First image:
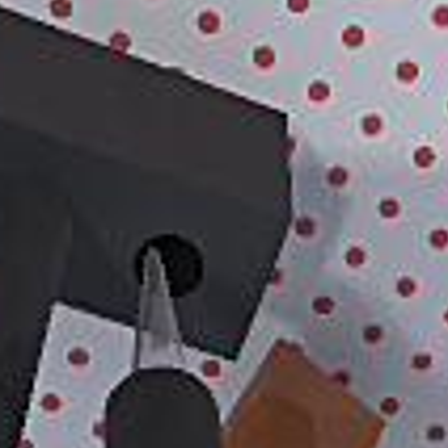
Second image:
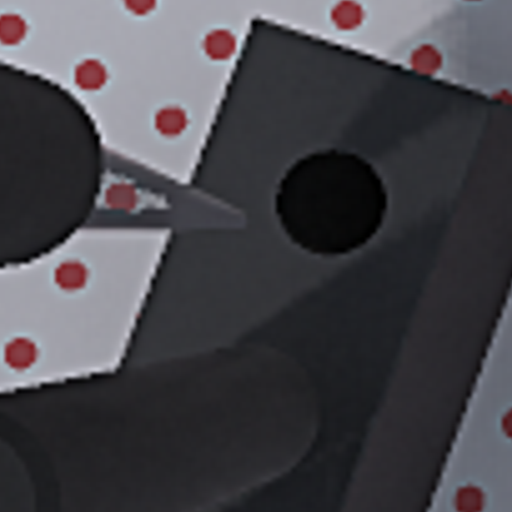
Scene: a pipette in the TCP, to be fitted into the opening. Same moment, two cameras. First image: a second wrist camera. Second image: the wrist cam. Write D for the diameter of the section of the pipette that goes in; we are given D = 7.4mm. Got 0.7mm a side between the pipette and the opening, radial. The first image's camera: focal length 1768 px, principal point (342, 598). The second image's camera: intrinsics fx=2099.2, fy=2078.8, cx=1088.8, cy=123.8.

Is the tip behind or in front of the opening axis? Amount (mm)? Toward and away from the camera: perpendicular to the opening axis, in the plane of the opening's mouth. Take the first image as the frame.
4.8 mm in front
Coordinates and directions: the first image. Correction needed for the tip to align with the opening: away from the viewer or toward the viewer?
Away
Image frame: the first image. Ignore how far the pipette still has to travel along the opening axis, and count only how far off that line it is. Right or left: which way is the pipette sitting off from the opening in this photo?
left
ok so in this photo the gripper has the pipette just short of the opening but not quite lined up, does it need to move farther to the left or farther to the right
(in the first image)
farther to the right
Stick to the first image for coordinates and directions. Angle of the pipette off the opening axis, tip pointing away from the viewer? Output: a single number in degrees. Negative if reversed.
1
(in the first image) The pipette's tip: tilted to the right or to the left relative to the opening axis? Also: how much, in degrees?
4° left
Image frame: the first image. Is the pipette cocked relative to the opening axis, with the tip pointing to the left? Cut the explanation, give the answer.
Yes
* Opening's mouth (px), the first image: (168, 267)
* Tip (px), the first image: (153, 254)
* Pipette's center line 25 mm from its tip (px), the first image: (157, 336)
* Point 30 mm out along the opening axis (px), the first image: (158, 365)
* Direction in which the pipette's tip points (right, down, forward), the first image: [-0.11, -0.53, 0.84]
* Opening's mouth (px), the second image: (331, 202)
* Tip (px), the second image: (237, 219)
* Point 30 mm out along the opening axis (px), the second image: (222, 198)
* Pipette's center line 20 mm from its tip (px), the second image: (151, 201)
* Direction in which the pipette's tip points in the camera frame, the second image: [-0.10, 0.11, 0.99]
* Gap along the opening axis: 8.7 mm
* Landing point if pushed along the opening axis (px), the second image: (268, 219)
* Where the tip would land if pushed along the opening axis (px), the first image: (156, 229)
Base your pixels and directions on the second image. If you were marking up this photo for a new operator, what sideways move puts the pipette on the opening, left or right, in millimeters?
Right, 5.0 mm
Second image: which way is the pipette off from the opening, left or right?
left
